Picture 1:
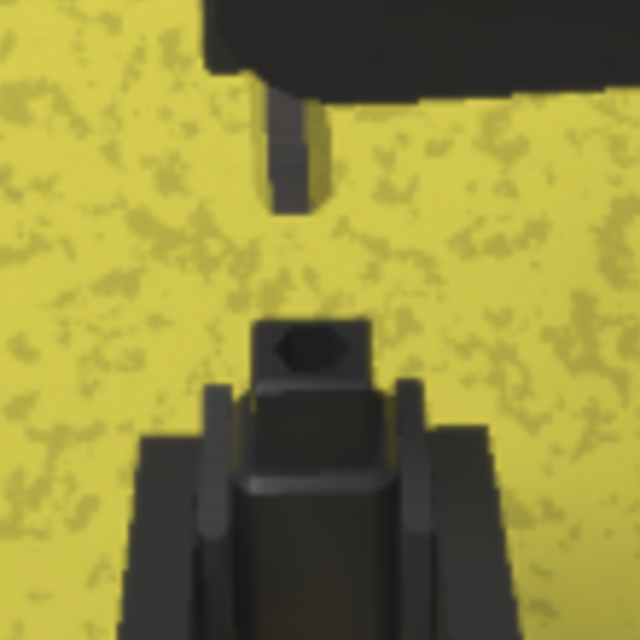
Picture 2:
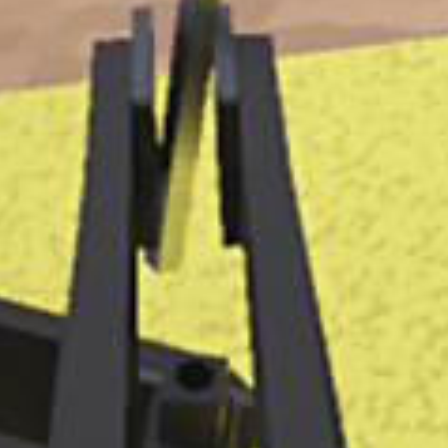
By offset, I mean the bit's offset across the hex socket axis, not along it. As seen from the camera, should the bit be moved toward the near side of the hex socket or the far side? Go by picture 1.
far
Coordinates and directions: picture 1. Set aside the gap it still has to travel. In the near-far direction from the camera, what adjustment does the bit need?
Move it farther from the camera.
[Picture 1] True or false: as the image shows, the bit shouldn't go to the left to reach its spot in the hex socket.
True
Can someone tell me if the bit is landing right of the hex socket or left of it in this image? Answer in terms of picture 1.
It's landing left of it.
